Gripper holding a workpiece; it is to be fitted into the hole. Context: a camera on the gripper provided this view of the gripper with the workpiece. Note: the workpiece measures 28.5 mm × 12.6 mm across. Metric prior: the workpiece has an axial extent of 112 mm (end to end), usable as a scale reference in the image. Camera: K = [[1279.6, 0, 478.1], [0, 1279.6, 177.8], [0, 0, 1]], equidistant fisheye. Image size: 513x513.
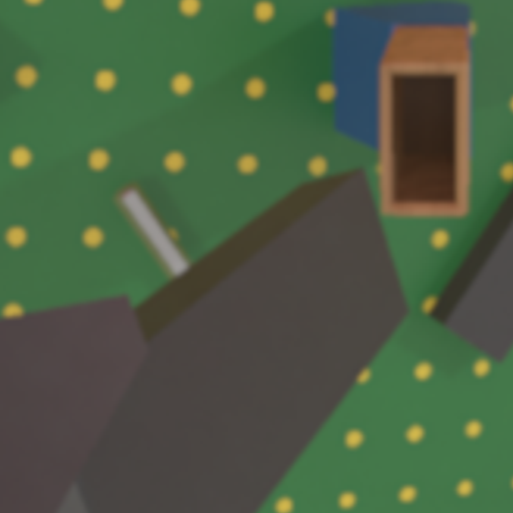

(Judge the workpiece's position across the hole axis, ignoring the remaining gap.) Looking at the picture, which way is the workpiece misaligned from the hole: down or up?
Down
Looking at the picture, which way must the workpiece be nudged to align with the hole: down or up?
Up
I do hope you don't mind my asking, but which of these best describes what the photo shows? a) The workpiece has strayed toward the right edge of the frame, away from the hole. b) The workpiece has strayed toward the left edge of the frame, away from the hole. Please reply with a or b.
b
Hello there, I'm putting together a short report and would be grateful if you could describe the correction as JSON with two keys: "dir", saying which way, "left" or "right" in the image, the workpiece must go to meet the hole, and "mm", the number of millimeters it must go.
{"dir": "right", "mm": 11}
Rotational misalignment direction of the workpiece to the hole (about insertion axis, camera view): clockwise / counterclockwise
counterclockwise
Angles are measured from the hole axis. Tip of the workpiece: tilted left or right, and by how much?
Right by 12.6°
